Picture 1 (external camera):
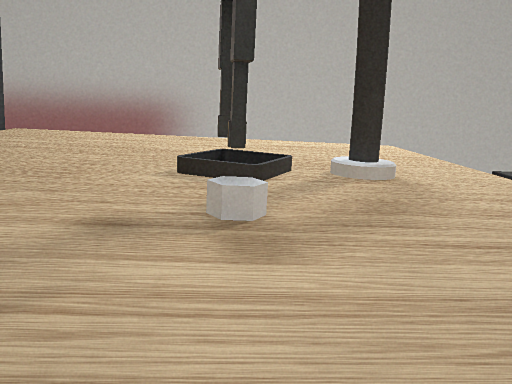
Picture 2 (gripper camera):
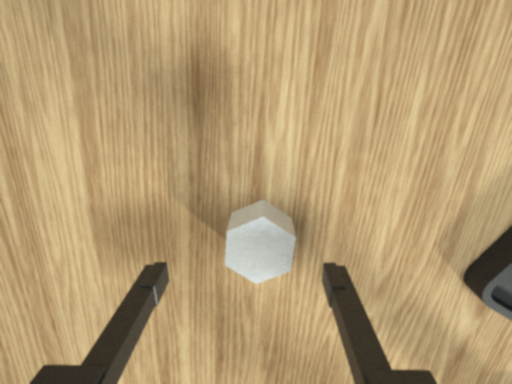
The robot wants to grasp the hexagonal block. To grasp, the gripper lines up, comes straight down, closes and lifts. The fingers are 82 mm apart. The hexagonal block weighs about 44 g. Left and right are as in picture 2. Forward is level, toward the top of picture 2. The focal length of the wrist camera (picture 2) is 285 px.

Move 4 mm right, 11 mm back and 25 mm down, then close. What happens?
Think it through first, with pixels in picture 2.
Open fingertips: [188, 261] and [318, 261]
Their height above the table: 37 mm
Way in: clear.
Between the pads: nothing. They close 8 mm short of it.
Answer: The fingers miss it, and close on air.

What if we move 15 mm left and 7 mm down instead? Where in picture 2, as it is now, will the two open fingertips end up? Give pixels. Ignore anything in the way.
[146, 263] and [293, 264]

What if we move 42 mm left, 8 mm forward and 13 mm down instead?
[100, 244] and [243, 245]

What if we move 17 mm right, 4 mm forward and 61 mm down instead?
[216, 215] and [329, 215]
